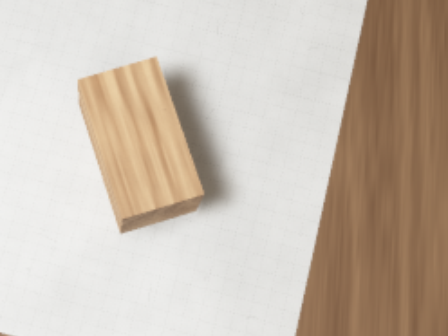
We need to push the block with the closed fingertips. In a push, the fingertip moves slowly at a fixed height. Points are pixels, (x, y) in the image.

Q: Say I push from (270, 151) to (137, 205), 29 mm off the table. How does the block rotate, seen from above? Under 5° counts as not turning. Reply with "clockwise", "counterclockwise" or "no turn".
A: clockwise
